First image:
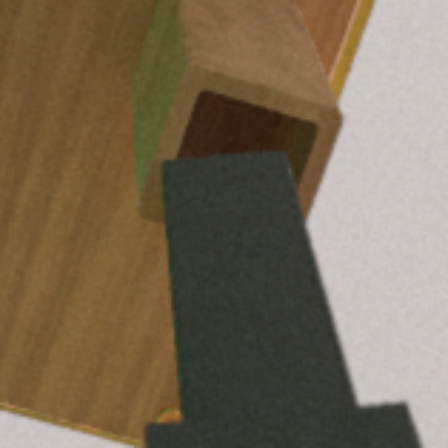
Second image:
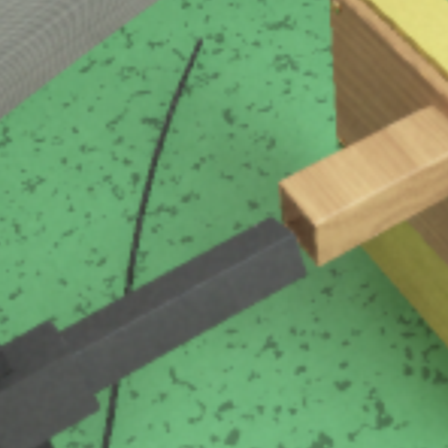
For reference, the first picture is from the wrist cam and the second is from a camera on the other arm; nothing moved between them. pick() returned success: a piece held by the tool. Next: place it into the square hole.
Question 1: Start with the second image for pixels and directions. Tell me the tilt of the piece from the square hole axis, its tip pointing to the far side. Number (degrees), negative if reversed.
0

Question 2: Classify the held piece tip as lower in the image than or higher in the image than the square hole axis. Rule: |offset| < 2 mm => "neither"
lower

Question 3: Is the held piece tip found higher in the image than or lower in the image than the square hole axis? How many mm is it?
lower, 3.7 mm

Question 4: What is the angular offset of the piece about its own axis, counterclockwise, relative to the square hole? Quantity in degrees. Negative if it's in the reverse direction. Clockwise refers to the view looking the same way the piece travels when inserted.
22

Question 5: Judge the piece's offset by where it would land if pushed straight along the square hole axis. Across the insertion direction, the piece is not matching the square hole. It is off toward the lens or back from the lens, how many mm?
Toward the lens, 2.0 mm.

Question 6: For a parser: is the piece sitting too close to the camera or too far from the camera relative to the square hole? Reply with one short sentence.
It is too close to the camera.
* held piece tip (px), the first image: (227, 214)
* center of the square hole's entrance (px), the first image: (240, 164)
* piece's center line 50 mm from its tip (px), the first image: (265, 431)
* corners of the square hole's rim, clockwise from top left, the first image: (200, 87), (321, 124), (279, 239), (159, 203)
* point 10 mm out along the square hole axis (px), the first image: (246, 195)
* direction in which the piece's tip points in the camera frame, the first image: [-0.06, -0.27, 0.96]
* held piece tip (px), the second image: (289, 245)
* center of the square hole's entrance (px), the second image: (298, 224)
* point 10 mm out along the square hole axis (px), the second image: (266, 241)
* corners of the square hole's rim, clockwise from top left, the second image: (282, 191), (311, 225), (314, 258), (286, 224)
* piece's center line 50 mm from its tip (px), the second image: (124, 335)
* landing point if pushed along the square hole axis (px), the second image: (306, 235)
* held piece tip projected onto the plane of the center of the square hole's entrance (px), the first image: (224, 196)

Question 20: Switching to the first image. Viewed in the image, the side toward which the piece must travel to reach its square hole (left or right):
Right

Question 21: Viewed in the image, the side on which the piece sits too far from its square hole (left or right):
Left
